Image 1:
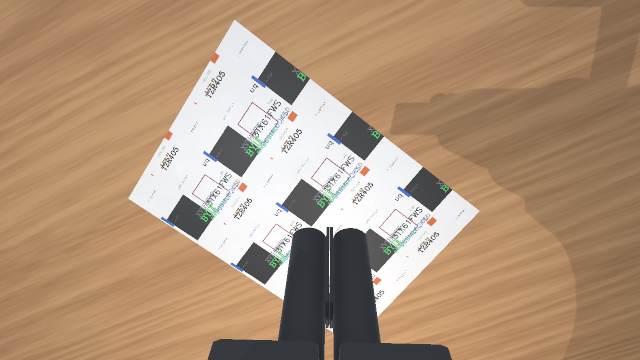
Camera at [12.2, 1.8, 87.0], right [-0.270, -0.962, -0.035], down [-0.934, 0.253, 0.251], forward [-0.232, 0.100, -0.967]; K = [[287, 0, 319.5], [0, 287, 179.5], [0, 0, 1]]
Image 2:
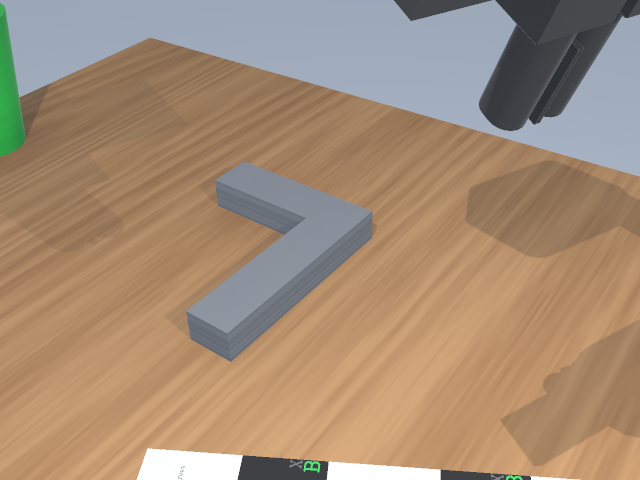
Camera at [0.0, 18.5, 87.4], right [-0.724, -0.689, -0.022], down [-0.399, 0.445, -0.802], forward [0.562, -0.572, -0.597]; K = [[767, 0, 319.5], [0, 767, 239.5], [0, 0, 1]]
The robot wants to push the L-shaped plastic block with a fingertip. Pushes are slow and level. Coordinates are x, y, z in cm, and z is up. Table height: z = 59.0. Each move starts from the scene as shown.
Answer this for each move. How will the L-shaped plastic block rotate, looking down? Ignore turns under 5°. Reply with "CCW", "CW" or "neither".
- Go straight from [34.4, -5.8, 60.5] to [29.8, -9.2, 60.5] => CW
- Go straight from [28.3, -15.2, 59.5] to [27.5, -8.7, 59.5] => neither
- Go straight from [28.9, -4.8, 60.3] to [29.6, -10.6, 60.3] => CW
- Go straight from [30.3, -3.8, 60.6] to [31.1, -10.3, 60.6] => CW
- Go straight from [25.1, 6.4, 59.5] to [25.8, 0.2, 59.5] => neither
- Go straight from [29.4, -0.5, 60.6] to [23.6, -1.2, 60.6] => CCW
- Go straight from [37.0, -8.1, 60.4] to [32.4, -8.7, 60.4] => CW
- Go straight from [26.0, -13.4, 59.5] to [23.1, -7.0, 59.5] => CW
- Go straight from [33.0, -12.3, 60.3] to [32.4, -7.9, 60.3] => CCW
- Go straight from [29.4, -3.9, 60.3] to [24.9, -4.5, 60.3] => CCW
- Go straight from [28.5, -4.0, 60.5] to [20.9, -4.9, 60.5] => CCW
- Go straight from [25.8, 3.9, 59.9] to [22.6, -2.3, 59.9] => CCW
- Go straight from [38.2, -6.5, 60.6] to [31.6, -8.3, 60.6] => CW
